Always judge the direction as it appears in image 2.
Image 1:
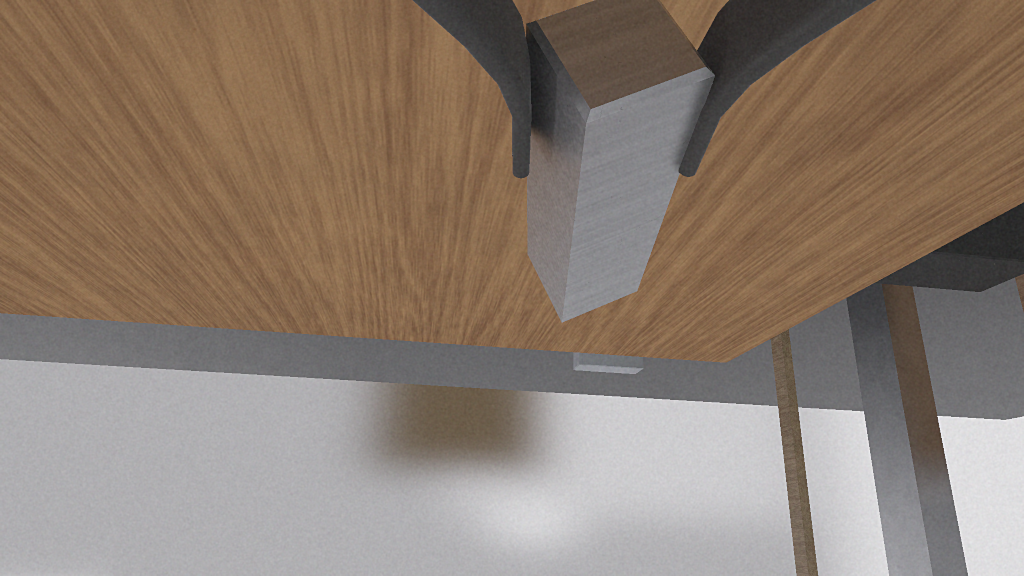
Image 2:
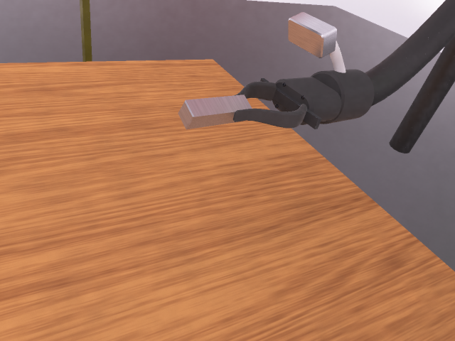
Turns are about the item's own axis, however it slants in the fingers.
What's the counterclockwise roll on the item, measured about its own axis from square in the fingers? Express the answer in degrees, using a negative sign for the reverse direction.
-23

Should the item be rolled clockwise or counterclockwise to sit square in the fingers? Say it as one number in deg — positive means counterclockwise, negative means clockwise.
23
